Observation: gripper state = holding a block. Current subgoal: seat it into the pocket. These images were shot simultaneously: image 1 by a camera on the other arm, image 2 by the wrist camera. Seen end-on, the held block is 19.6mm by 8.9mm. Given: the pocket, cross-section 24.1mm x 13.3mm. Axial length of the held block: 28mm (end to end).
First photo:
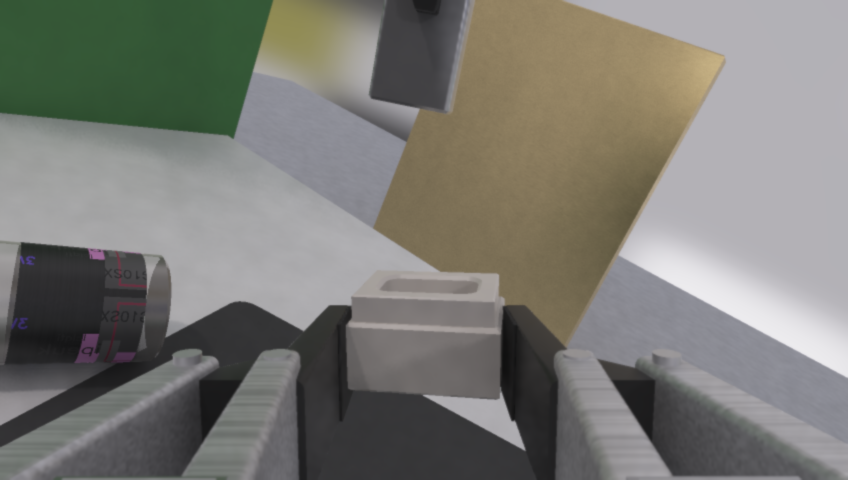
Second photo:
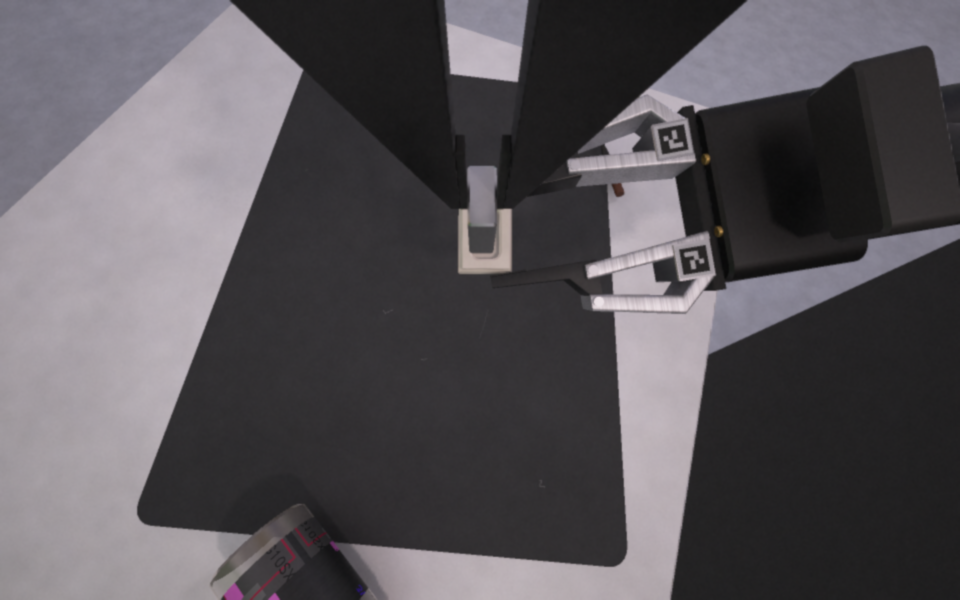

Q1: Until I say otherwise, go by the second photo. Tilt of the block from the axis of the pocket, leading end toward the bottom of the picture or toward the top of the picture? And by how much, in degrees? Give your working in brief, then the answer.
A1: Leading end at (481, 228)
20 mm back along its center line: (481, 205)
If it were straight, that would be at (483, 218)
The difference has a component of 13.1 px toward the top of the picture
At about 3.16 px/mm, that's 13.1 / 3.16 = 4.1 mm
Its tail end leans asin(4.1 / 20) = 12° that way, so its leading end points toward the bottom of the picture
Final answer: 12° down

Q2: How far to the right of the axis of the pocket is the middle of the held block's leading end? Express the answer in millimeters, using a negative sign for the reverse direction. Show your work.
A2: Leading end at (481, 228), pocket at (485, 233)
Gap along the axis ≈ 43.0 mm
Pushed straight in, it lands at (478, 242)
Its miss has a component of 7.1 px left
Scale that way ≈ 2.13 px/mm
Offset = 7.1 / 2.13 = 3.3 mm
Final answer: -3.3

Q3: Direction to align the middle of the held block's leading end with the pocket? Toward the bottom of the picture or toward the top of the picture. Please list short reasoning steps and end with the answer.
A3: Leading end at (481, 228), pocket at (485, 233)
Gap along the axis ≈ 43.0 mm
Pushed straight in, it lands at (478, 242)
Its miss has a component of 9.5 px toward the bottom of the picture
Scale that way ≈ 2.13 px/mm
Offset = 9.5 / 2.13 = 4.5 mm
Final answer: Up

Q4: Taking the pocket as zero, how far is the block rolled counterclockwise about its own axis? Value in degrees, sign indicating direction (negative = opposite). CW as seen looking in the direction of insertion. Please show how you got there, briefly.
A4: Across its leading end, its midline runs from (471, 228) to (491, 228)
Matched to the pocket, that would run from (471, 228) to (491, 228)
So it's rolled about 0°
Final answer: 0

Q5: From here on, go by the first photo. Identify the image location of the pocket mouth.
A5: (429, 283)

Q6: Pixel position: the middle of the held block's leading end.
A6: (410, 106)

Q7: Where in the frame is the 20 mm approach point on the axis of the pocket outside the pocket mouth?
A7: (428, 204)

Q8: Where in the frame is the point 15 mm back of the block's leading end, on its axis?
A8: (422, 42)

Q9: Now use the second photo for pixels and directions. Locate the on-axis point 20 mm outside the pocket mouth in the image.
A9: (487, 226)

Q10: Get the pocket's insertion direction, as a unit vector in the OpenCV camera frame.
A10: [-0.02, 0.01, 1.00]

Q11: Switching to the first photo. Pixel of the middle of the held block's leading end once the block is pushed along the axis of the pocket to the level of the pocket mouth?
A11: (414, 279)

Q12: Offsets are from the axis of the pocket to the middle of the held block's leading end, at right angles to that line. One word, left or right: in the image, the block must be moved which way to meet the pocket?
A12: right
